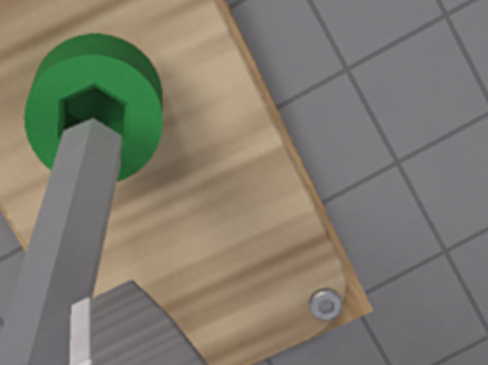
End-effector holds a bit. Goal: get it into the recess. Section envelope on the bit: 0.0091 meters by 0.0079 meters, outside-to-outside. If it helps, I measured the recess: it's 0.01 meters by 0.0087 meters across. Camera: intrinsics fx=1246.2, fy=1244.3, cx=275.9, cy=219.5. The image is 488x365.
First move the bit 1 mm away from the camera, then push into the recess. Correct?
Not yet. That move goes the wrong way. Tilt the bit's rear end 3 deg right and 8 deg towards the camera, pivoting on its tip. Shift the bit 1 mm towards the camera. Then guide it straight in.
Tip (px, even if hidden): [92, 146]
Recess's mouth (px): [93, 121]
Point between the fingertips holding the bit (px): [37, 342]
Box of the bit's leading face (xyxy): [67, 122, 117, 169]
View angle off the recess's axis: 19 deg
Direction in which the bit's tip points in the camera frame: [-0.01, -0.51, 0.86]
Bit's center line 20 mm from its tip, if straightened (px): [84, 200]
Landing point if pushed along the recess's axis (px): [95, 126]
